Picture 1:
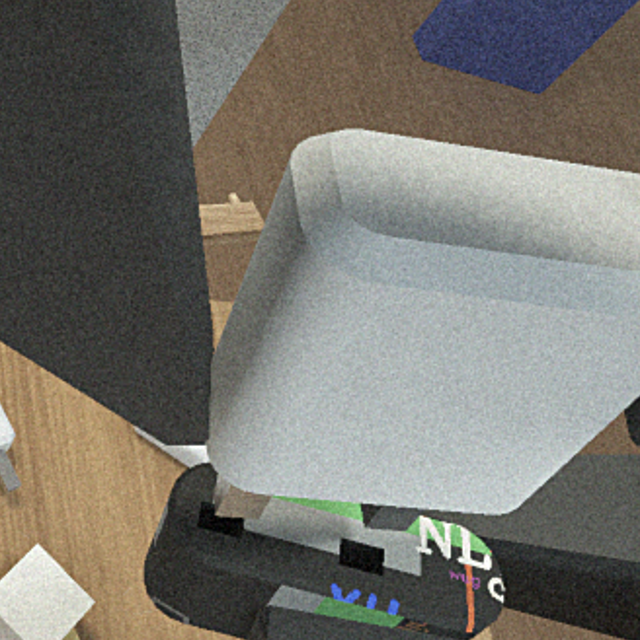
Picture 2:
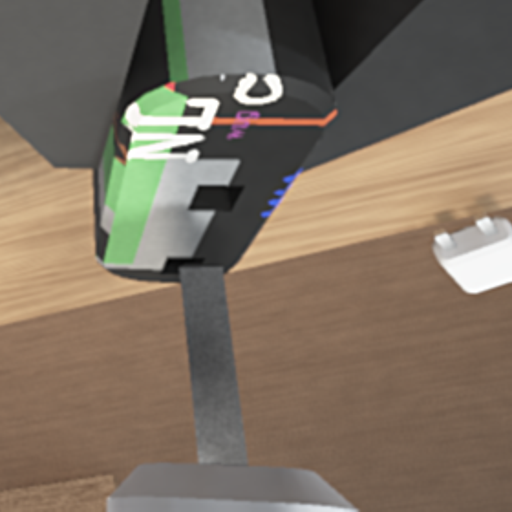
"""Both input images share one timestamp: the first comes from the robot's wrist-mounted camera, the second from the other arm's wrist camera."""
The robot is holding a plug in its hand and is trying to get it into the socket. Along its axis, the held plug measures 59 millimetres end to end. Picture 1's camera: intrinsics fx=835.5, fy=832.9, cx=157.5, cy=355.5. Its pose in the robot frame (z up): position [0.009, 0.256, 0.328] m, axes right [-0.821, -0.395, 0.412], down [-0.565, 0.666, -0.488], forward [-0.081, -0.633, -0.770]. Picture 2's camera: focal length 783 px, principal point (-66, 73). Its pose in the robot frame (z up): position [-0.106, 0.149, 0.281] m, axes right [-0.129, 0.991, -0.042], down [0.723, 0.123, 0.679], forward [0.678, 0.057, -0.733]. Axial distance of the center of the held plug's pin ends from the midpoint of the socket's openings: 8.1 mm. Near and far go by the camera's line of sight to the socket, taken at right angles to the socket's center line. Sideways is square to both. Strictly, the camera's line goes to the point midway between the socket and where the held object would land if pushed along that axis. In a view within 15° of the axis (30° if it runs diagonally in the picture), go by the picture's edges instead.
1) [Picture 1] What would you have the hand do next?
Roll the plug 11.5° clockwise, as seen from its back end. Then push it straight in.
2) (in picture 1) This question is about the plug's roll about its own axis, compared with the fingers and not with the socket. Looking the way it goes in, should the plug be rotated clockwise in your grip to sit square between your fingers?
Yes
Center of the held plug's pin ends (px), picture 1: (309, 512)
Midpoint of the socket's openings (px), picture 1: (291, 538)
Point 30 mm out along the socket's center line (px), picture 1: (364, 428)
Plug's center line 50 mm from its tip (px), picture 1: (475, 273)
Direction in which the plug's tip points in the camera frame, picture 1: [-0.19, 0.61, 0.77]
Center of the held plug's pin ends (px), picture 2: (204, 305)
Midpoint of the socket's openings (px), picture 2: (196, 235)
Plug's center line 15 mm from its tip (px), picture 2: (221, 452)
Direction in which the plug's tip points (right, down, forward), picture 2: [0.07, -0.84, 0.53]
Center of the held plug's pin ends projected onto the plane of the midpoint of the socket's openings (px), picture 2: (196, 235)
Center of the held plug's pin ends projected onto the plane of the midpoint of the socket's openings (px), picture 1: (292, 538)
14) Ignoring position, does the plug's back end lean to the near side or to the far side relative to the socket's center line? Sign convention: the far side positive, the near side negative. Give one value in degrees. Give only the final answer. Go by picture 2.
-0.5
